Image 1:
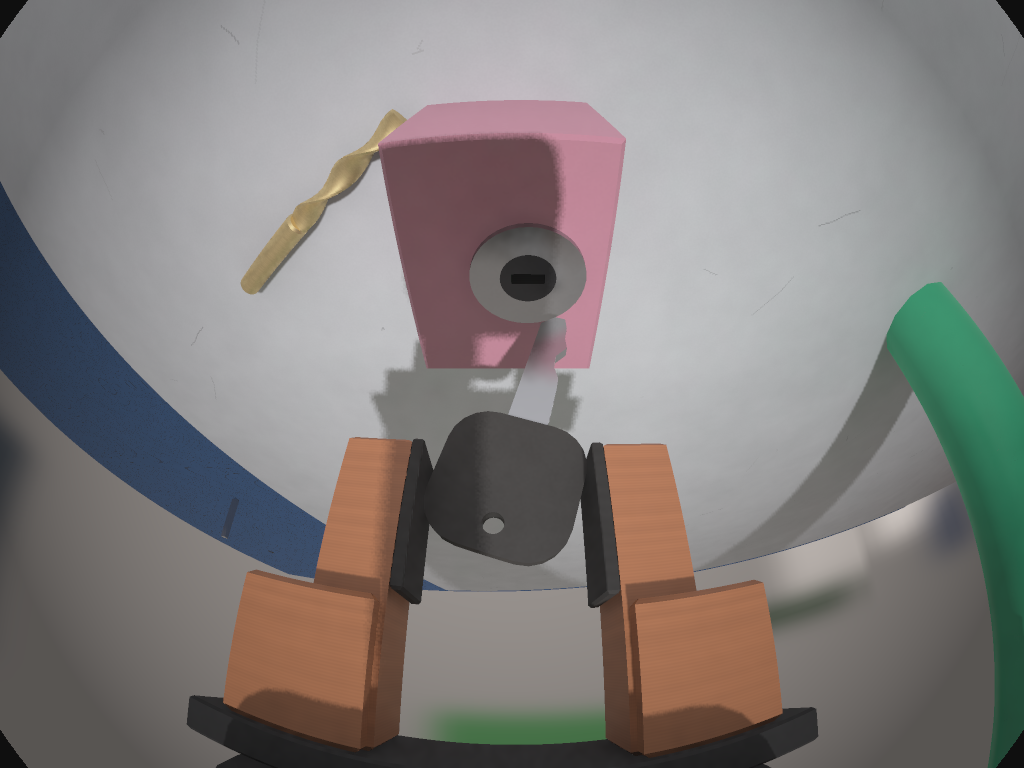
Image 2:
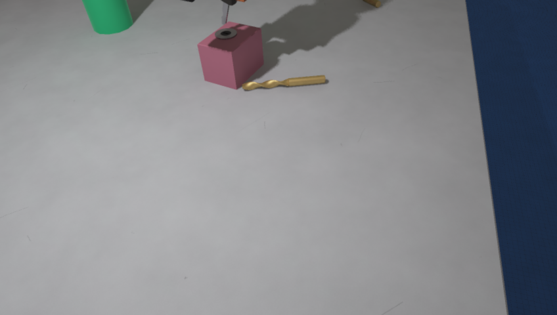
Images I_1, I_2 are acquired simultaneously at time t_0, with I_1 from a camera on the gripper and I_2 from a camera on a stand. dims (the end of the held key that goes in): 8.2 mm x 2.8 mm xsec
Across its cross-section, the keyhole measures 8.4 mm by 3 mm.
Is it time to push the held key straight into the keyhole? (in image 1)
No. Tilt the held key's tail end 17° right and 2° closer to the camera, pivoting on its tip. Shift the held key 7.0 mm left and 8.2 mm closer to the camera. Then push it straight in.
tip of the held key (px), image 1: (559, 322)
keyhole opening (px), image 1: (528, 279)
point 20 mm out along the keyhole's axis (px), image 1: (530, 332)
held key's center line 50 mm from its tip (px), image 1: (496, 515)
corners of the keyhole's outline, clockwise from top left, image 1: (511, 274), (545, 274), (544, 284), (511, 284)
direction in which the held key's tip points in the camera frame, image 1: [0.29, -0.78, 0.56]
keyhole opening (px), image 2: (225, 33)
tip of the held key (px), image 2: (223, 24)
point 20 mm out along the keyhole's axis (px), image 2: (223, 18)
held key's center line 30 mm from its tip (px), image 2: (226, 2)
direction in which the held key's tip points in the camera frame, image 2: [-0.24, 0.64, 0.73]
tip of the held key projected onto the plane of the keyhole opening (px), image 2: (224, 29)
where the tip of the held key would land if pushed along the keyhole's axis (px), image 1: (557, 302)
